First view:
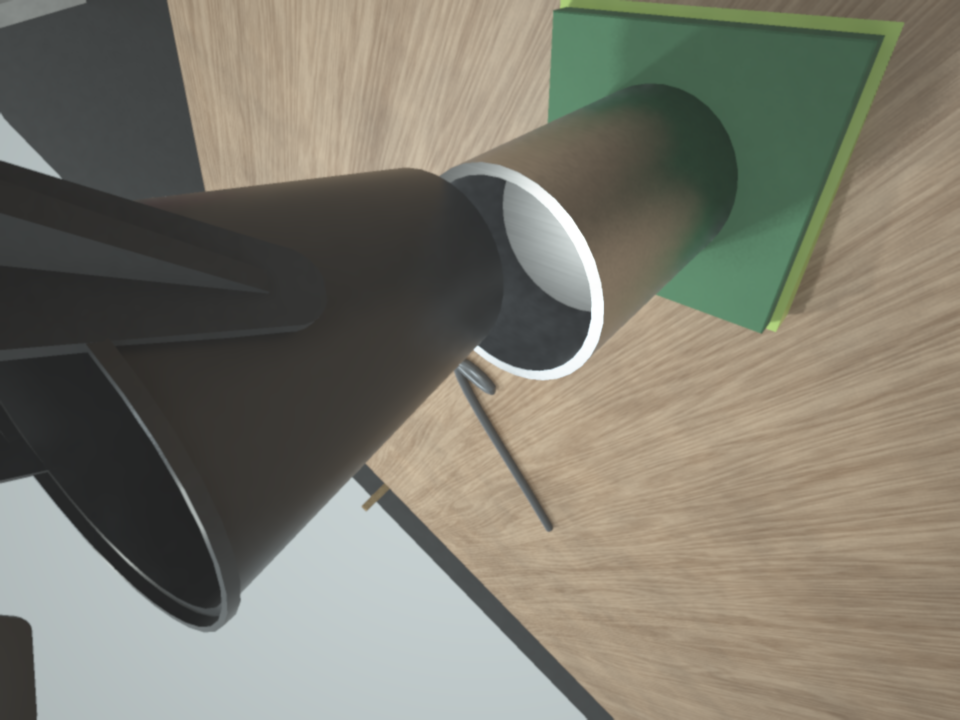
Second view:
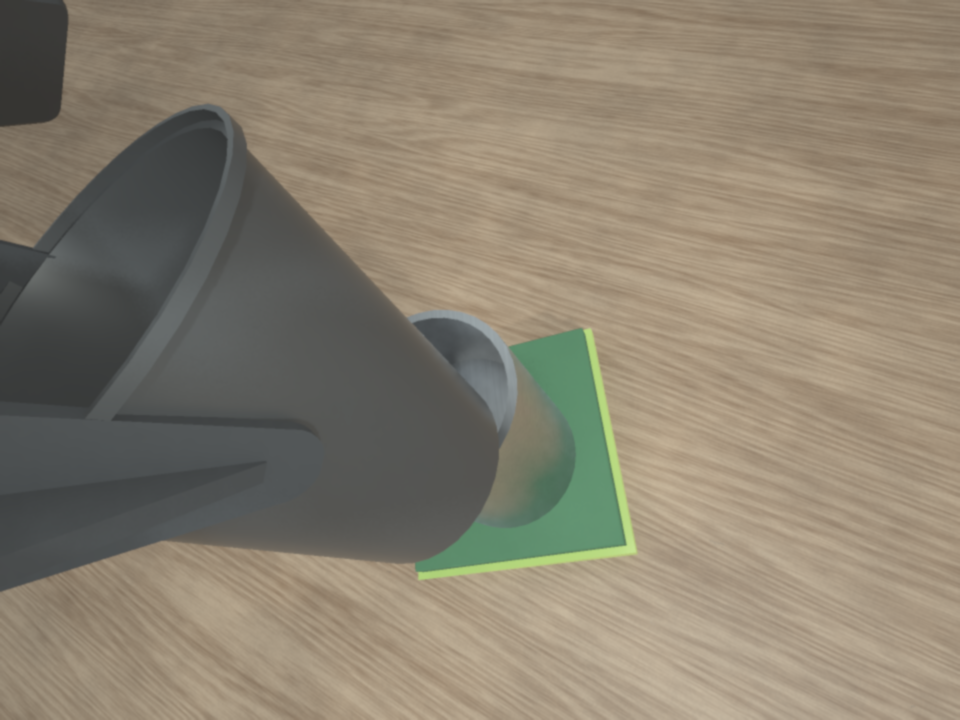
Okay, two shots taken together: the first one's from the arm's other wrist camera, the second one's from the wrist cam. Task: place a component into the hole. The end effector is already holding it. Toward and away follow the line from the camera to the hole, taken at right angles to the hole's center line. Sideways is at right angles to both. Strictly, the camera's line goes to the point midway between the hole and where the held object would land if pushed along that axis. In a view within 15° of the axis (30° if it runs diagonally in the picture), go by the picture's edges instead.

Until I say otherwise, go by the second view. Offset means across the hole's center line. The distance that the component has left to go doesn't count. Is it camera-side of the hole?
Yes.
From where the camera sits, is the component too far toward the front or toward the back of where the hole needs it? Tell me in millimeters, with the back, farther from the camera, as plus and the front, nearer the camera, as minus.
-12.1 mm
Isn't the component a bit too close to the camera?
Yes
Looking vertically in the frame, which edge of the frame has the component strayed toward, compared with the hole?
The bottom edge
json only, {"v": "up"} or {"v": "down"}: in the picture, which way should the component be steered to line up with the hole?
{"v": "up"}
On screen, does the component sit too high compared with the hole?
No
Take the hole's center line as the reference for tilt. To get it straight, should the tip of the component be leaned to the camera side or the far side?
Lean it 12° to the far side.
